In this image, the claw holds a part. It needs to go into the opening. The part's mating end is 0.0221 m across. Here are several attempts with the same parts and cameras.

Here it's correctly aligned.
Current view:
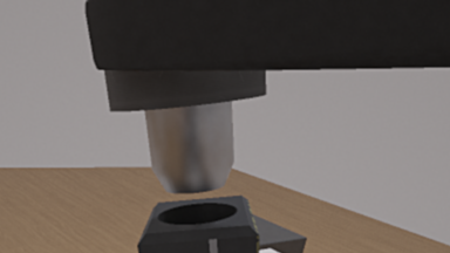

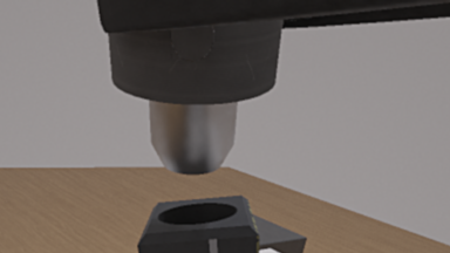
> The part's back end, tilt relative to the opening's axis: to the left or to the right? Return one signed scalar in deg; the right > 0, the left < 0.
6

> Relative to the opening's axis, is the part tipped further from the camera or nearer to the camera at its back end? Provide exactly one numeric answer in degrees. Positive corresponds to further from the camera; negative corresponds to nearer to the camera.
-15
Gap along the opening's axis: 13.3 mm

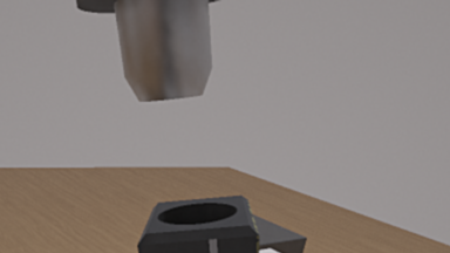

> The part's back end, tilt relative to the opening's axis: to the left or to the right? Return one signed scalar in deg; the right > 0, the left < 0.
0

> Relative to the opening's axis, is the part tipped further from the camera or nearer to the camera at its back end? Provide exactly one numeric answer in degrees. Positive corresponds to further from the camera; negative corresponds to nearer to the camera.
0
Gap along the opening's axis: 29.1 mm

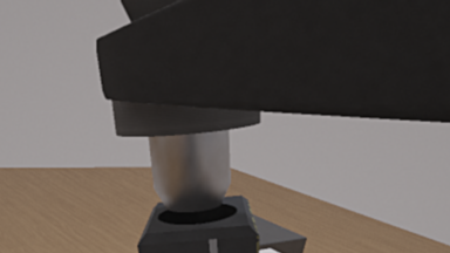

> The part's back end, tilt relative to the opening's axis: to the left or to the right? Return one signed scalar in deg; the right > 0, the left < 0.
1

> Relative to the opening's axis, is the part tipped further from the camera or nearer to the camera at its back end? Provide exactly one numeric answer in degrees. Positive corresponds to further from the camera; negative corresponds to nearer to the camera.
1
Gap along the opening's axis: 0.8 mm

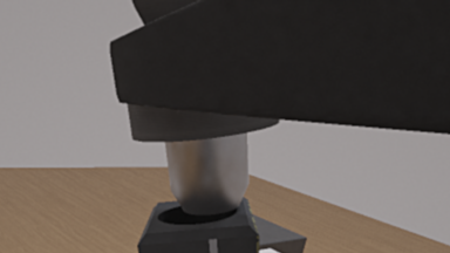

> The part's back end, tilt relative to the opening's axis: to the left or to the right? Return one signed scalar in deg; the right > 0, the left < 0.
-1

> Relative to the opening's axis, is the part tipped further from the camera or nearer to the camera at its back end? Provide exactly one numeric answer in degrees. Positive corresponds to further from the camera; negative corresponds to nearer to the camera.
-1
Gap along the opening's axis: 0.3 mm
